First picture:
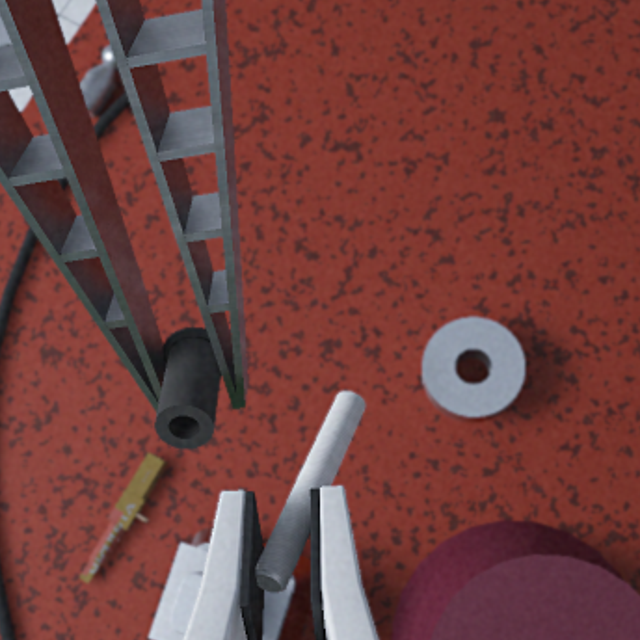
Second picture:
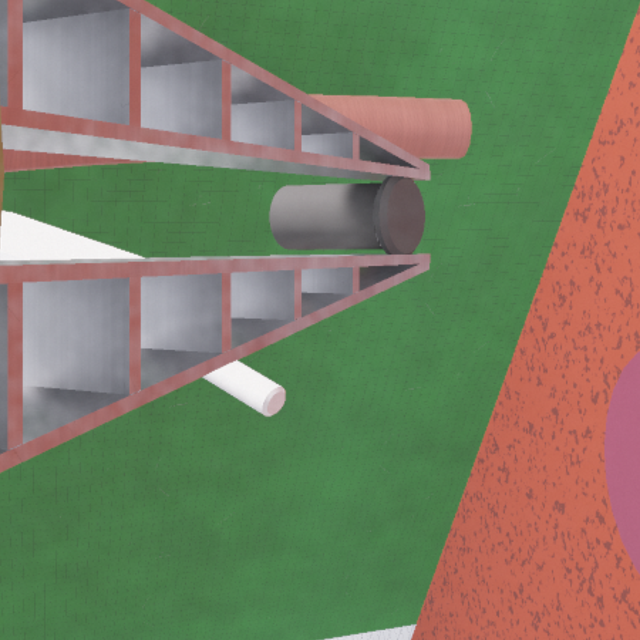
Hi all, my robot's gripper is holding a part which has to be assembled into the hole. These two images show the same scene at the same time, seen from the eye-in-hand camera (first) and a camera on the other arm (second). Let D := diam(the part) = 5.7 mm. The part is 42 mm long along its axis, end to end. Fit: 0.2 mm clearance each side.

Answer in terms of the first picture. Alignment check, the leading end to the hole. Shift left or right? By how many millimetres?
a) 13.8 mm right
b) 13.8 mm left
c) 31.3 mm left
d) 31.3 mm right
c
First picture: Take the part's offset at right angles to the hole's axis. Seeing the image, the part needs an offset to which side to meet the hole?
The left
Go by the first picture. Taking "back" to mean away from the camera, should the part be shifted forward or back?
back
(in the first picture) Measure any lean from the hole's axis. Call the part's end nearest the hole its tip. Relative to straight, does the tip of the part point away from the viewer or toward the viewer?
toward
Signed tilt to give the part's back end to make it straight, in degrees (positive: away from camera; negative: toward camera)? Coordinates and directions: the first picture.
-9°
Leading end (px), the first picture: (352, 400)
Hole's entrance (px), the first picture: (184, 427)
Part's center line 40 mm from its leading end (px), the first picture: (271, 575)
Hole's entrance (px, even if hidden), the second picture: (289, 217)
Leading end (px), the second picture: (276, 402)
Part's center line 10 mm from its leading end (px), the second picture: (236, 379)
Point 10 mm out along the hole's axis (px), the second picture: (245, 218)
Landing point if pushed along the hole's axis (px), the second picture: (282, 403)
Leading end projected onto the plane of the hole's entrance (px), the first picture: (351, 395)
